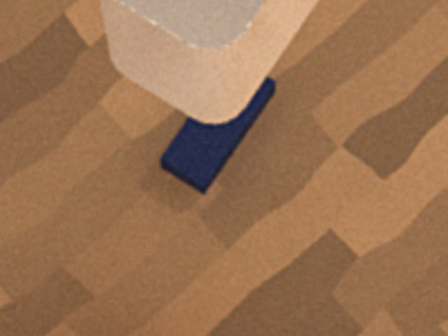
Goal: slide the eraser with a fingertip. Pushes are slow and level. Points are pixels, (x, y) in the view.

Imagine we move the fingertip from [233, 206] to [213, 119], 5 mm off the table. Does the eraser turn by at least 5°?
Yes.
